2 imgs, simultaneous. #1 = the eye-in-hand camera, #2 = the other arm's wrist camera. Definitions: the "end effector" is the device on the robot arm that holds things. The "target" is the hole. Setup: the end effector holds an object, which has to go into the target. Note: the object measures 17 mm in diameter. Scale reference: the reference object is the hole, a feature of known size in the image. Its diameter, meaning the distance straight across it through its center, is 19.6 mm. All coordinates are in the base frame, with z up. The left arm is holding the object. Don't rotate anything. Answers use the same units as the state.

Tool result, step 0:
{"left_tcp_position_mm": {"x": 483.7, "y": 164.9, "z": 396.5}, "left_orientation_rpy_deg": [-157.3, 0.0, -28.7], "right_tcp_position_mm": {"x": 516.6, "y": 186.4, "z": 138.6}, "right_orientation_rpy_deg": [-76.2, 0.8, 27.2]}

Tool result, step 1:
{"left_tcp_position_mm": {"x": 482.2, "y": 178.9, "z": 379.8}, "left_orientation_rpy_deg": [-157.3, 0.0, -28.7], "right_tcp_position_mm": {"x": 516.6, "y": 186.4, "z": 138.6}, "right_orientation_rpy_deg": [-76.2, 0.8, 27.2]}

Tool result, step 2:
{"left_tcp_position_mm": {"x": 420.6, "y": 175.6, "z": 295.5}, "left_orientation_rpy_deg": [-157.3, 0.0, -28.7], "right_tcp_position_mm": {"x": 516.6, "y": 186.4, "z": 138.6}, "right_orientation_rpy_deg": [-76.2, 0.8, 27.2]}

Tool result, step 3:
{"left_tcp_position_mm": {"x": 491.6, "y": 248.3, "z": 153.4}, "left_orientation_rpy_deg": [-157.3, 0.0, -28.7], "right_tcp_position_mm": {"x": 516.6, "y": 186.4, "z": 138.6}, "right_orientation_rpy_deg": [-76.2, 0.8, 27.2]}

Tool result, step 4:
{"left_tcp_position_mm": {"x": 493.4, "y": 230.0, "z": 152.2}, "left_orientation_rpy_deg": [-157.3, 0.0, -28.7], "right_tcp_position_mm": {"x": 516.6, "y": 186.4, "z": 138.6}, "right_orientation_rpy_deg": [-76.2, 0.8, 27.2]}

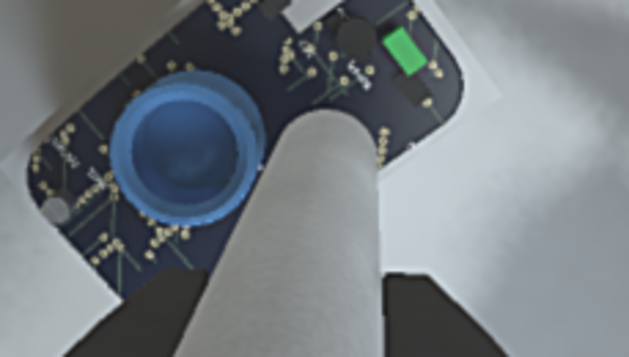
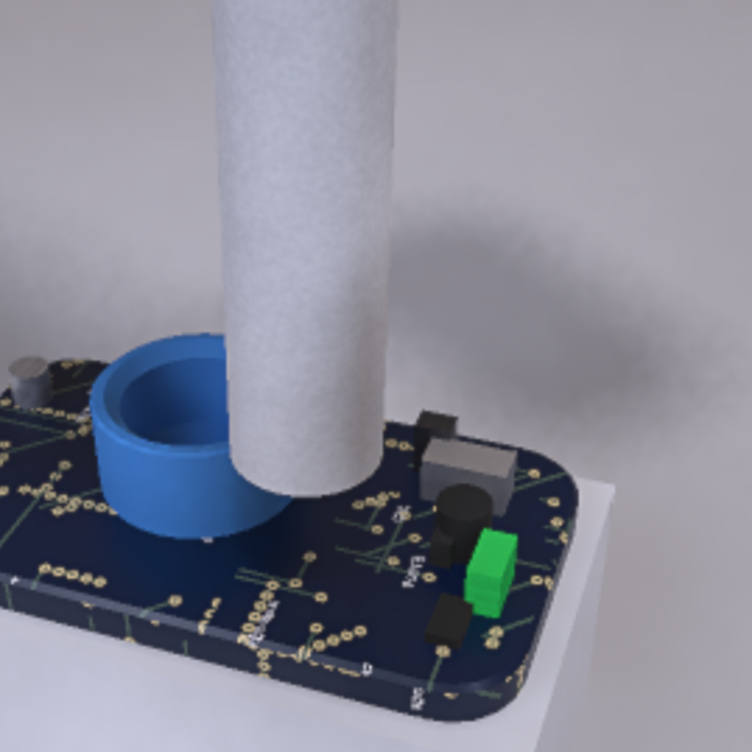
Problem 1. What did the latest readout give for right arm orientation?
[-76.2, 0.8, 27.2]

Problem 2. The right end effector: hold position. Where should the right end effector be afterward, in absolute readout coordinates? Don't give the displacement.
{"x": 516.6, "y": 186.4, "z": 138.6}
